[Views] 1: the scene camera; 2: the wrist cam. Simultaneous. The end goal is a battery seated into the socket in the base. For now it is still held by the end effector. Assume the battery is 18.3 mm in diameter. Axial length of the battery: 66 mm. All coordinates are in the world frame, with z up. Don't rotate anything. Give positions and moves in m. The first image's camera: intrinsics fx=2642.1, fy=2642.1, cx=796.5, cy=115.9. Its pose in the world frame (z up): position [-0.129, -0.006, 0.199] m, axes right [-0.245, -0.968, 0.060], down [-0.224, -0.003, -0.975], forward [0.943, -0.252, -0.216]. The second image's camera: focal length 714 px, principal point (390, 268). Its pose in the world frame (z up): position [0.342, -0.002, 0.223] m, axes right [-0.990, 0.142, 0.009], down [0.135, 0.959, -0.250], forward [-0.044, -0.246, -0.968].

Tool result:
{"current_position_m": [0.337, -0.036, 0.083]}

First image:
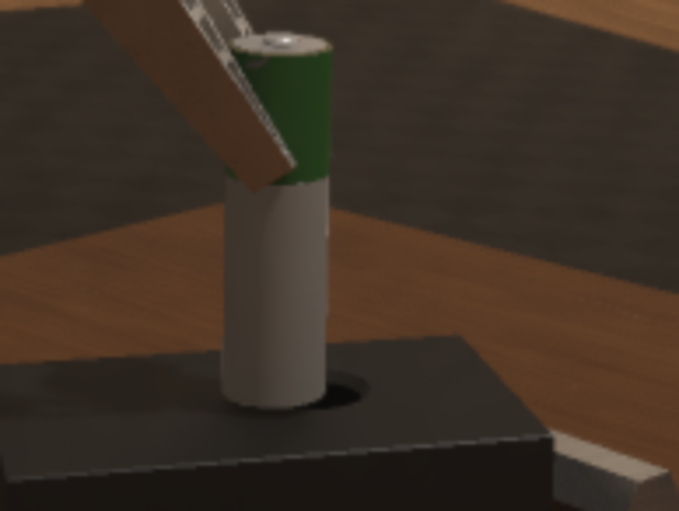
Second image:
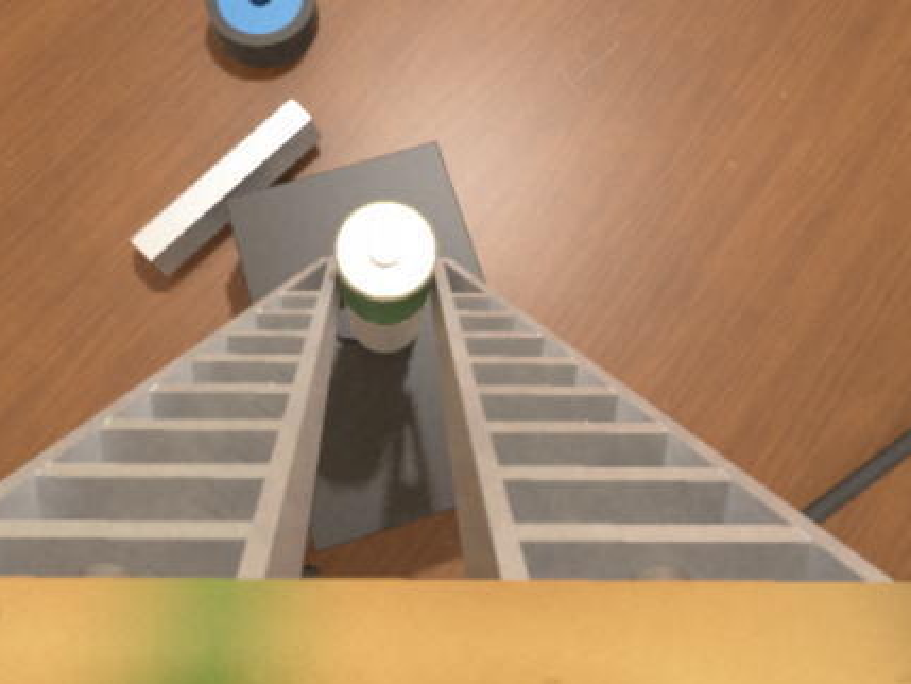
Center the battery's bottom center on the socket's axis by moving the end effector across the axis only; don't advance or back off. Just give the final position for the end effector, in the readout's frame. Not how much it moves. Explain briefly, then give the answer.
Now at [0.337, -0.036, 0.083]
Move by [0.007, -0.006, 0.000]
x: 0.337 + 0.007 = 0.344
y: -0.036 - 0.006 = -0.042
z: 0.083 + 0.000 = 0.083
=> [0.344, -0.042, 0.083]

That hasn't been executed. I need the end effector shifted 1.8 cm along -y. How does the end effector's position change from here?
[0.000, -0.018, 0.000]
